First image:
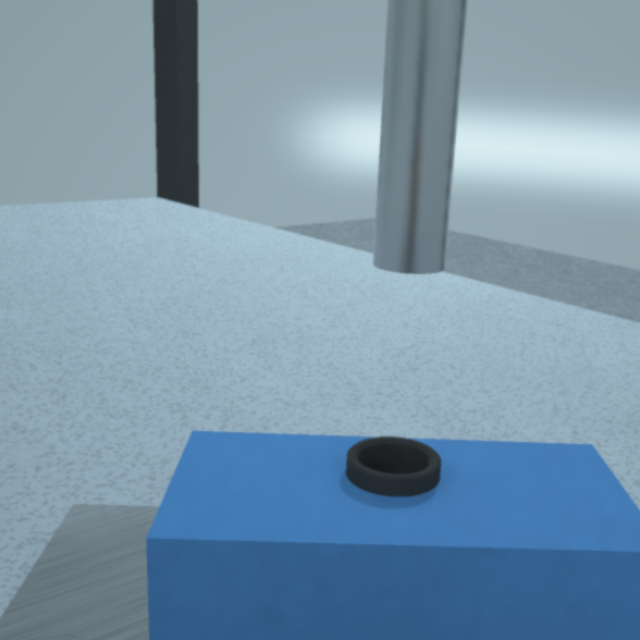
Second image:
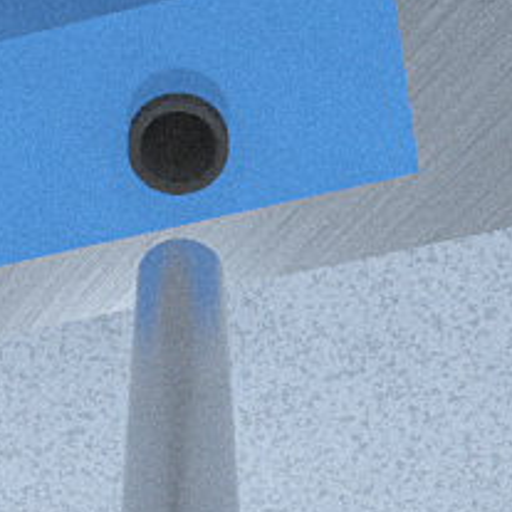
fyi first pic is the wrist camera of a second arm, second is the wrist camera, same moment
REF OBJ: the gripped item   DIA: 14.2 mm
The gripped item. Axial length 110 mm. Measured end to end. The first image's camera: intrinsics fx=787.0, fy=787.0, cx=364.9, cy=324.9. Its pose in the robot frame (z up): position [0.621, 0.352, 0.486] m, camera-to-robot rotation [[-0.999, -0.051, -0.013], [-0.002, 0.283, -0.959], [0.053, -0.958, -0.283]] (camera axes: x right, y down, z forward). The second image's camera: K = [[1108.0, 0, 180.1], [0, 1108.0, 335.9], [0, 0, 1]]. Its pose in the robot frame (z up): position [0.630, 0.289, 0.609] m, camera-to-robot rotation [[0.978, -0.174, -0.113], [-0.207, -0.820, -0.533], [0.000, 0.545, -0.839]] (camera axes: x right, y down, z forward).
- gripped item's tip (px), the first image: (409, 265)
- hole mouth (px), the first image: (394, 455)
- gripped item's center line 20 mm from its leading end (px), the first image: (416, 162)
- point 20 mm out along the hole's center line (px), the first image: (400, 362)
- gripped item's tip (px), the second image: (180, 277)
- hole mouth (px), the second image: (177, 149)
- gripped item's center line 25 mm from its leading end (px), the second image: (180, 365)
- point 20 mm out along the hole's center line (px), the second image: (177, 196)
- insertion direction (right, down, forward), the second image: [0.00, -0.54, 0.84]
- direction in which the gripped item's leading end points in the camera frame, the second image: [0.00, -0.54, 0.84]
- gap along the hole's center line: 38.1 mm
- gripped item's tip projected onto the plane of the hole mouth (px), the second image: (180, 177)
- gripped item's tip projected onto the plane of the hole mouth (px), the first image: (396, 443)
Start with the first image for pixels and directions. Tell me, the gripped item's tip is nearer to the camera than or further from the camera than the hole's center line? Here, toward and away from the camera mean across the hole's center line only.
further
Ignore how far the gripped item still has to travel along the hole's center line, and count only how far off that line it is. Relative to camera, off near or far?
Far
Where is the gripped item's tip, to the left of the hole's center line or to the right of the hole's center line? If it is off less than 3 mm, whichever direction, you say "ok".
ok
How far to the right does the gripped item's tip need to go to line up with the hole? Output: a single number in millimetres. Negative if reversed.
-0.3
